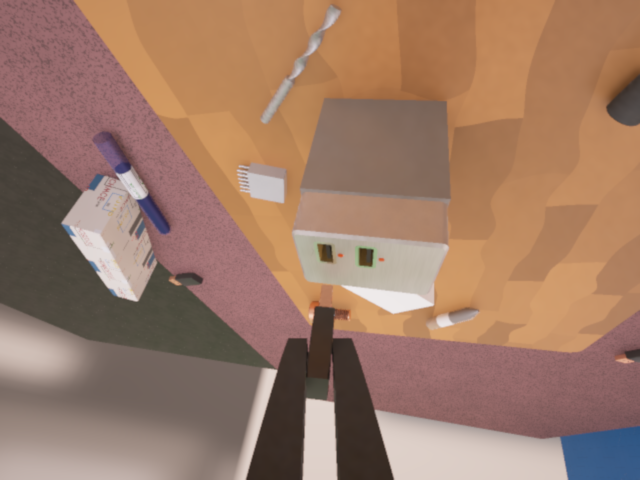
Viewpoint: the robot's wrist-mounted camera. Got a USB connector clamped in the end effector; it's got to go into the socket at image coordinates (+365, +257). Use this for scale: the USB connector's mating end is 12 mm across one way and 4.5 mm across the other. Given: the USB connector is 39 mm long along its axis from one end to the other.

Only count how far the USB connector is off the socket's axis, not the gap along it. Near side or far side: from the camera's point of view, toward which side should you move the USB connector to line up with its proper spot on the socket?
Near side
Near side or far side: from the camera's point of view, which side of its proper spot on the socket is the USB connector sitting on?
Far side
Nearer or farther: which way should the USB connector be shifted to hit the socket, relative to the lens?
Nearer
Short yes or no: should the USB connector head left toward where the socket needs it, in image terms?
No
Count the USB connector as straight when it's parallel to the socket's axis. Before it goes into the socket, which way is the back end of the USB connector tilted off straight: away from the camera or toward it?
The back end is tilted 17° toward the camera.
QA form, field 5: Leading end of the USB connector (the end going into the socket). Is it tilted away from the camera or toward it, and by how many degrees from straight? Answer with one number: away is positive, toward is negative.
17°
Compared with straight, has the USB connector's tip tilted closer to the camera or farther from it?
Farther from the camera.
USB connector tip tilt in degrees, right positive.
-4
